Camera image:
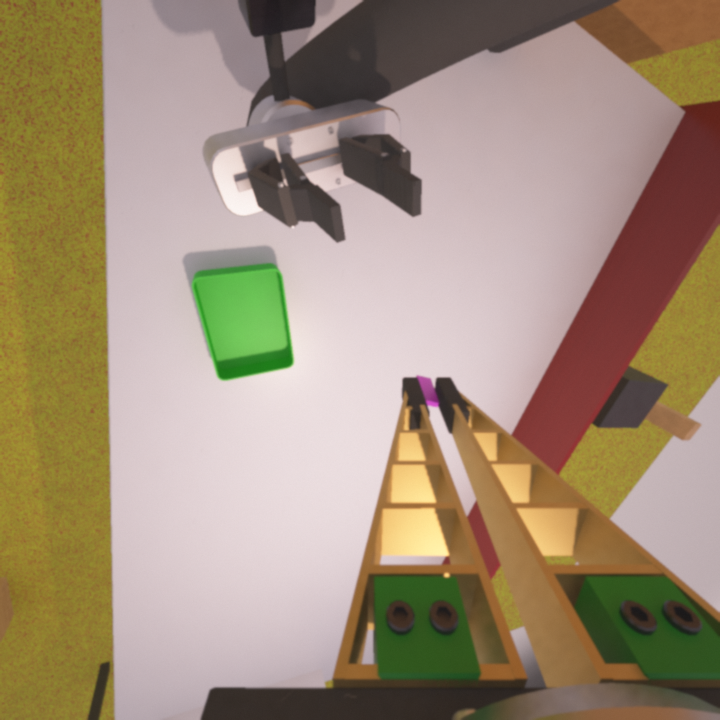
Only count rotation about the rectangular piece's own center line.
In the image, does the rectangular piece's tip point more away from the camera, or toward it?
away

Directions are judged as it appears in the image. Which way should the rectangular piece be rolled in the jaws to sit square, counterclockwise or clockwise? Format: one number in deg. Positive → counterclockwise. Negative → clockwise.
13

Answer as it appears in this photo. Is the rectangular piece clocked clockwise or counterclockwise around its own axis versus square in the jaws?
clockwise
